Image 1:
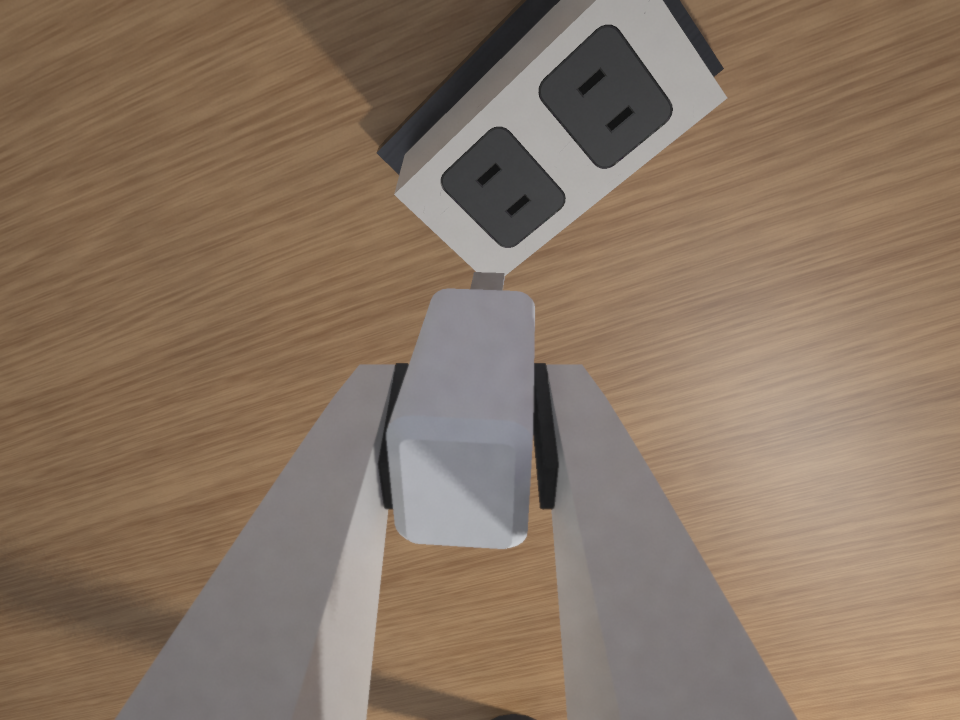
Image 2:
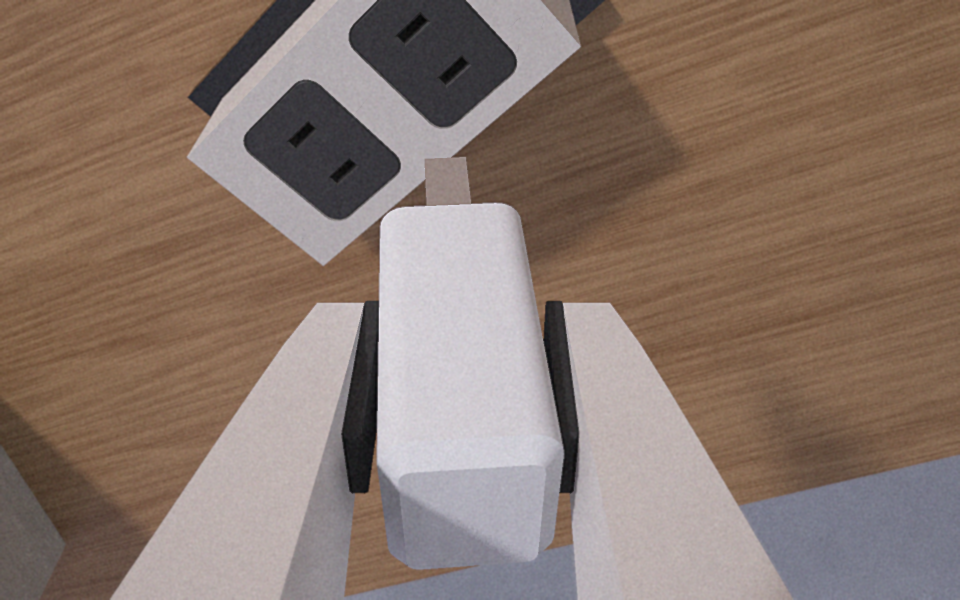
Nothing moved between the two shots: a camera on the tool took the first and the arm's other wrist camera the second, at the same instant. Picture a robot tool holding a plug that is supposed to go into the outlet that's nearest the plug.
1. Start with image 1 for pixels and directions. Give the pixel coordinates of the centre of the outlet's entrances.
[503, 191]

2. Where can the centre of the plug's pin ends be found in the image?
[489, 302]

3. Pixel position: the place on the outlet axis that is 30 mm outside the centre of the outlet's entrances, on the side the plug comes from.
[507, 238]

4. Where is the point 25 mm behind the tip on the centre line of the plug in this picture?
[479, 364]

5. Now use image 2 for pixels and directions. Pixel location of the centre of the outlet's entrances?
[433, 51]

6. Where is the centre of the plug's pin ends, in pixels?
[446, 194]

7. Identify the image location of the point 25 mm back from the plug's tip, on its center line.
[454, 302]

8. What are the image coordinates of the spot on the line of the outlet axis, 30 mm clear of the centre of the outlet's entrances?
[425, 109]

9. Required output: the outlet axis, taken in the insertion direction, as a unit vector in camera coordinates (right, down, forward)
[0.00, -0.60, 0.80]

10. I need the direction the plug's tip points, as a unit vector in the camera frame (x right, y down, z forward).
[-0.08, -0.68, 0.73]

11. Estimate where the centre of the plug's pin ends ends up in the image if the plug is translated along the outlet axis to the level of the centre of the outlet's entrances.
[456, 53]

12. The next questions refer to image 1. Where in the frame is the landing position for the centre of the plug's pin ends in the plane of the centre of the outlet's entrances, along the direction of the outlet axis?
[486, 189]

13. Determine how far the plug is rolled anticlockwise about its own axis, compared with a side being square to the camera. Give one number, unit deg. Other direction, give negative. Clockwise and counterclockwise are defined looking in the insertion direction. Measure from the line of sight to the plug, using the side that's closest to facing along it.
8

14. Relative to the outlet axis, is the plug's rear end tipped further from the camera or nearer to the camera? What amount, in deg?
6° nearer

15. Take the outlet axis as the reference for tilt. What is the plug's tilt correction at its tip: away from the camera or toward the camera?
The tip needs 6° toward the camera.

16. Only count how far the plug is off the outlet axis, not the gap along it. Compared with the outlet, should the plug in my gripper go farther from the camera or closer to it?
It should go farther from the camera.

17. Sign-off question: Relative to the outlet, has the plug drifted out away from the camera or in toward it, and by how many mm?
In toward the camera, 0.7 mm

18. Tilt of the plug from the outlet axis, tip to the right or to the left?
right

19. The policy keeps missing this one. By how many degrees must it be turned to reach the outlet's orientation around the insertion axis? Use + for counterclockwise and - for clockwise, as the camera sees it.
43°

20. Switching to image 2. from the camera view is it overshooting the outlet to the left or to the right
to the right

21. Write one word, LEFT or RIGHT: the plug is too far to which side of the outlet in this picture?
RIGHT
